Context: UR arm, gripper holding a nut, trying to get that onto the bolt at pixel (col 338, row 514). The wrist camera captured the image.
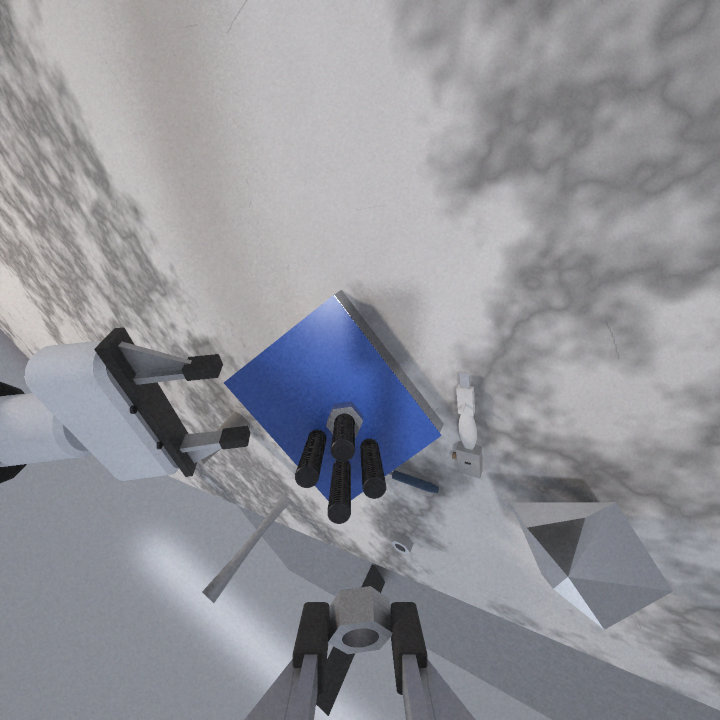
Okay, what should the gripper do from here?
Swing the nut's tail end 3° left and 15° to the near side, pivoting on its leading end. Shift the nut 0.0090 m left and 0.0045 m to the near side. Then slide it straight on.
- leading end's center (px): (358, 602)
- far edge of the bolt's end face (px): (338, 524)
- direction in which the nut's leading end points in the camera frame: [-0.06, -0.42, 0.90]
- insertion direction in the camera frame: [-0.03, -0.17, 0.99]
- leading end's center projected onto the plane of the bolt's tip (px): (356, 522)
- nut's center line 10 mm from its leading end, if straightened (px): (359, 632)
